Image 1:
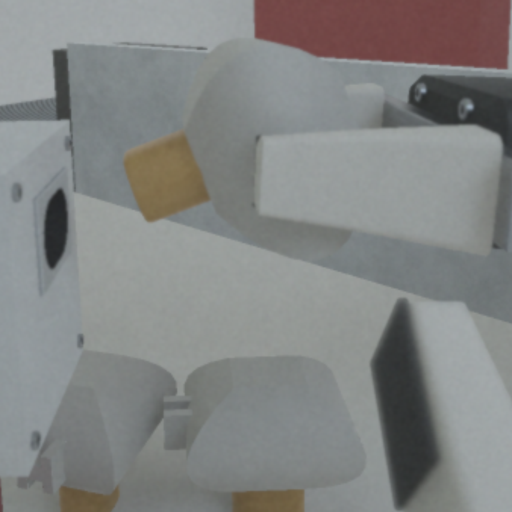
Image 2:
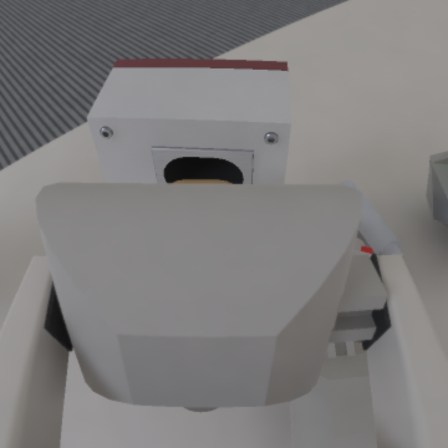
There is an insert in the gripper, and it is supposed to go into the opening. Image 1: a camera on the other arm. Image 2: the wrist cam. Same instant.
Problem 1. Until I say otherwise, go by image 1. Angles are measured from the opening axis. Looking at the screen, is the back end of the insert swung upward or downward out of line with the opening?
upward

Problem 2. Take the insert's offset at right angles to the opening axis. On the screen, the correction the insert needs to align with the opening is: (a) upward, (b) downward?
(b) downward

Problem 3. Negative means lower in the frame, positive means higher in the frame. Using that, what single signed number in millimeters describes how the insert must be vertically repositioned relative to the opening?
-10.2 mm

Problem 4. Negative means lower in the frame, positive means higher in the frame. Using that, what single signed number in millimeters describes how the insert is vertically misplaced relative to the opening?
+10.2 mm
